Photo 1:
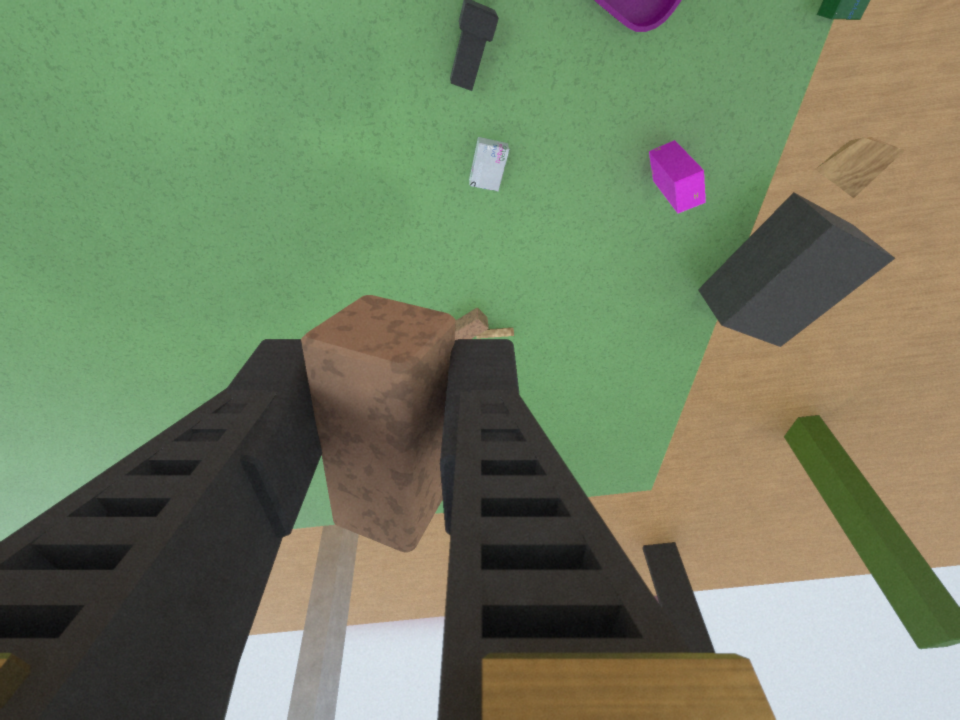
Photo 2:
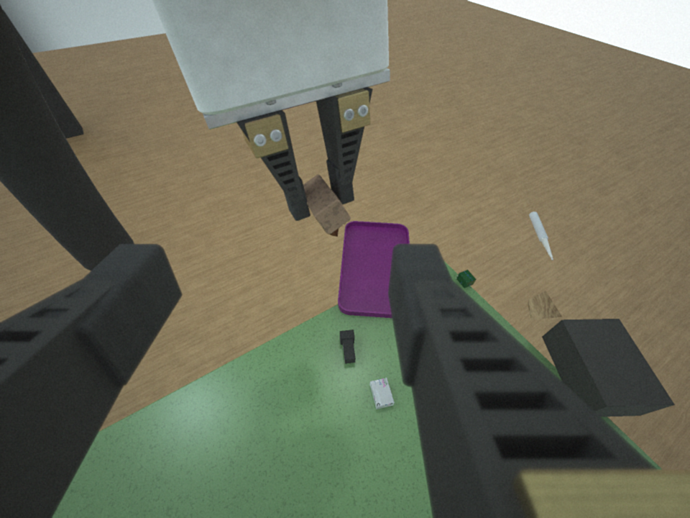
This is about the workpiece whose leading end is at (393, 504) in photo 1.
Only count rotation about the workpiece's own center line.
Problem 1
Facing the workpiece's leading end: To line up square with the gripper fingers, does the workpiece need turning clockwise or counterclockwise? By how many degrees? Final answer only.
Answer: 20 degrees clockwise
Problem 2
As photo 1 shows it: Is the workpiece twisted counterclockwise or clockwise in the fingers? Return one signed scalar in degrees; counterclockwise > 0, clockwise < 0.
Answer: -20
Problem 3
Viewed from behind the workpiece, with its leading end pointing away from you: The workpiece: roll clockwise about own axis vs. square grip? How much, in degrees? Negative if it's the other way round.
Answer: +20
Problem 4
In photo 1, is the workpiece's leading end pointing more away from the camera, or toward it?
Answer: Away
